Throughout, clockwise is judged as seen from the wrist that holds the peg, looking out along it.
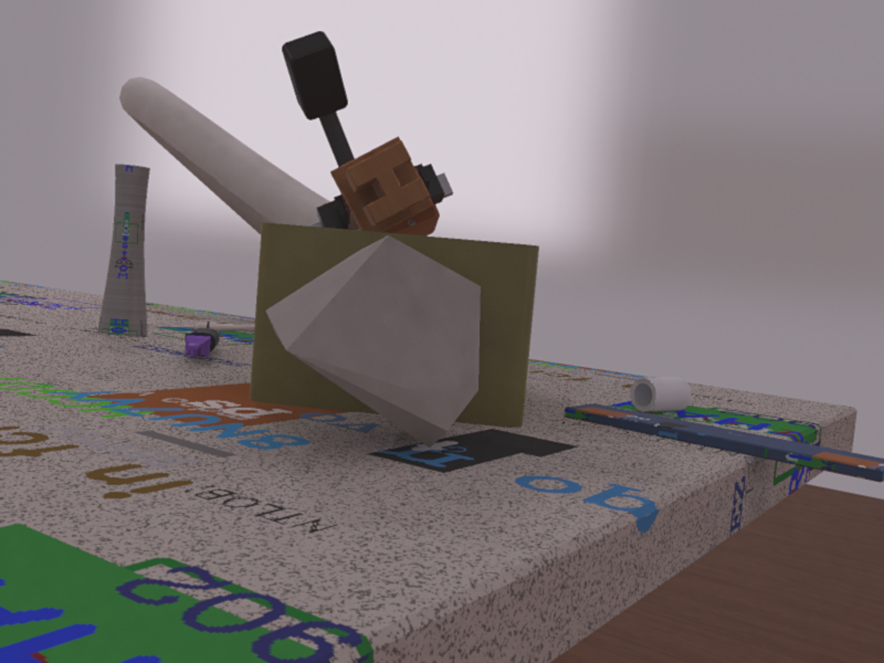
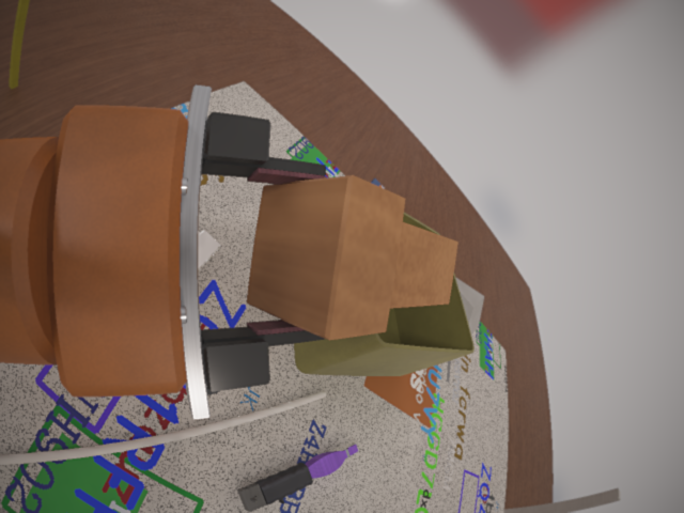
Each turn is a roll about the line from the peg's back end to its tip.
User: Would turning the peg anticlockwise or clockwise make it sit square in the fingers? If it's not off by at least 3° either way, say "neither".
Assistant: anticlockwise
